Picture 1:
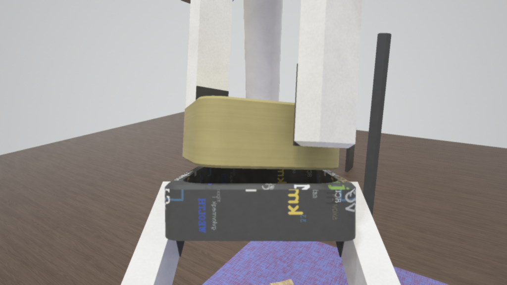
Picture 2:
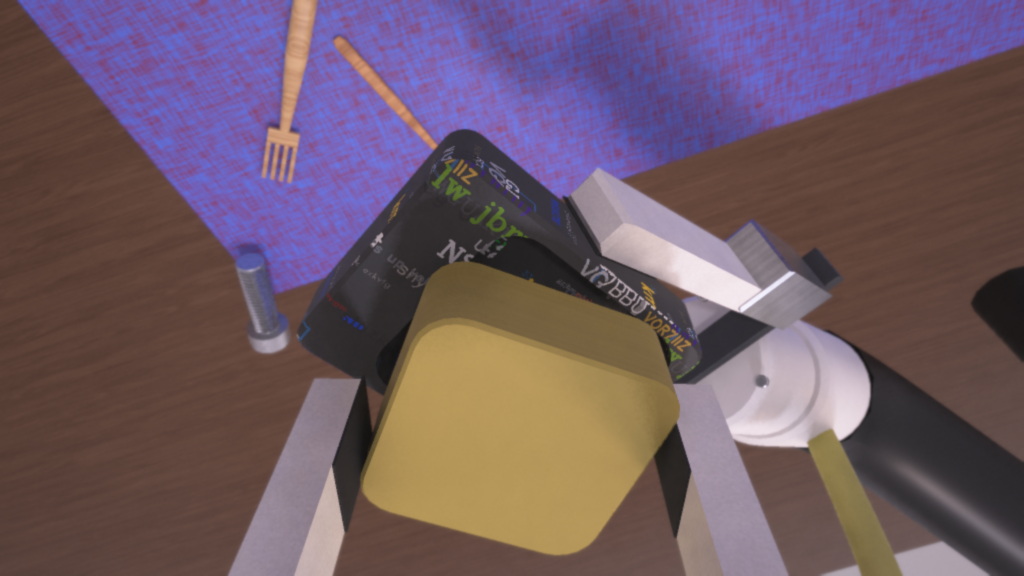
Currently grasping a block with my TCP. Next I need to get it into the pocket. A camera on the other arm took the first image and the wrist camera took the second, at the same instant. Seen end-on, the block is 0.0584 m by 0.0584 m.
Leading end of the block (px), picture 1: (253, 163)
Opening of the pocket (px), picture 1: (259, 172)
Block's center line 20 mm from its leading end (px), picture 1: (255, 118)
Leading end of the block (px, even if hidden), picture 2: (513, 382)
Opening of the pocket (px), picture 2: (522, 364)
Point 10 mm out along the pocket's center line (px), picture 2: (521, 391)
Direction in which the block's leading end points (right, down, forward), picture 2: [0.01, -0.51, 0.86]
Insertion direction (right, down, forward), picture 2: [0.02, -0.56, 0.83]
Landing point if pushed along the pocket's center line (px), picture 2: (514, 370)
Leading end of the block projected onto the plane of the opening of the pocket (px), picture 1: (253, 172)
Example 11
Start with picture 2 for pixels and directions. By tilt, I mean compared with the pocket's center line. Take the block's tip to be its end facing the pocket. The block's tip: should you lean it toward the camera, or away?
toward
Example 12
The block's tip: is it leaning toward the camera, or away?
away
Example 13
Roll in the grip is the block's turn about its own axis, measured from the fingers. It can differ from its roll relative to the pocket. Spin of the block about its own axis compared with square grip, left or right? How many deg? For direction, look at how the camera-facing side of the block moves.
Right, 21°
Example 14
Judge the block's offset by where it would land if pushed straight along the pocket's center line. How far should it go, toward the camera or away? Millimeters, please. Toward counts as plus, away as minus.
+2.2 mm
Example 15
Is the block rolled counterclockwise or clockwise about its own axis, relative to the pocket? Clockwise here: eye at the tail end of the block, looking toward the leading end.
Counterclockwise
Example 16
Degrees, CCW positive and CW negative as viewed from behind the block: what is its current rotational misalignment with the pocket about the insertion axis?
20°
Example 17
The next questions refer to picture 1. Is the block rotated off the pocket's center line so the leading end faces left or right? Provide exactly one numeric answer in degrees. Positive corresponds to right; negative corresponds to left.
-3
